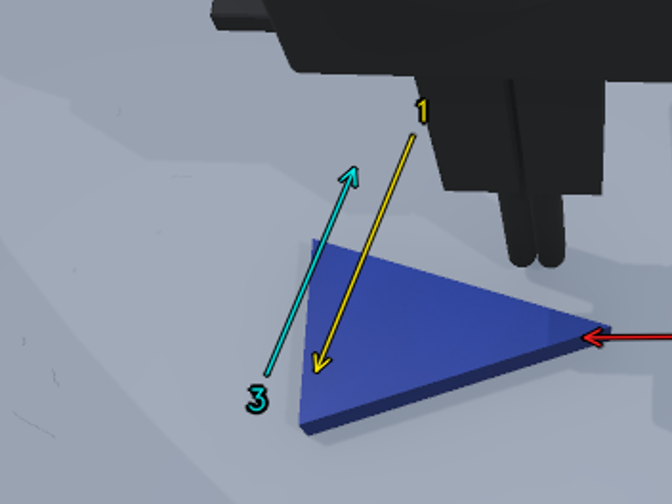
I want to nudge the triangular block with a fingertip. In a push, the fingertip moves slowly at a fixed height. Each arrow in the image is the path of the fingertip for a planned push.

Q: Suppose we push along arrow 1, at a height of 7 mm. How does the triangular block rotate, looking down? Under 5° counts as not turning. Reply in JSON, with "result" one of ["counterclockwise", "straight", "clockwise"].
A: {"result": "counterclockwise"}
